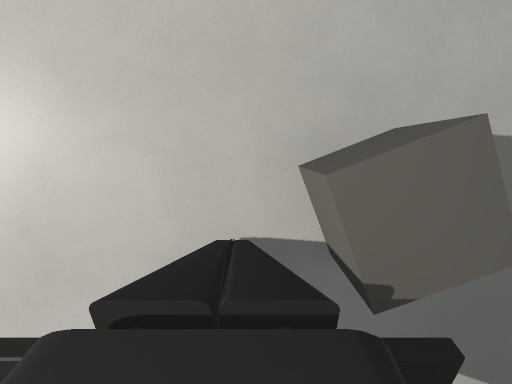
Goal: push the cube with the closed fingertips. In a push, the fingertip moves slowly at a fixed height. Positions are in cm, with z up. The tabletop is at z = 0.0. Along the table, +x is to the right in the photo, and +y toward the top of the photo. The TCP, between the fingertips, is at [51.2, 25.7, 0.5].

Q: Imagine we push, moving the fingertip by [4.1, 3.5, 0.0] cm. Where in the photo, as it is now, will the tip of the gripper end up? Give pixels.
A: [328, 166]

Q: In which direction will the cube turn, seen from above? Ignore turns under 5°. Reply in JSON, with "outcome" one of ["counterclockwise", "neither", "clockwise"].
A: {"outcome": "clockwise"}

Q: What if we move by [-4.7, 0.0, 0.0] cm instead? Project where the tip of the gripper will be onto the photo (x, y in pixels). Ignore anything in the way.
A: [126, 246]

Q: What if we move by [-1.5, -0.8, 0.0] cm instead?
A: [200, 263]

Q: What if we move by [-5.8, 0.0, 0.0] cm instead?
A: [102, 246]
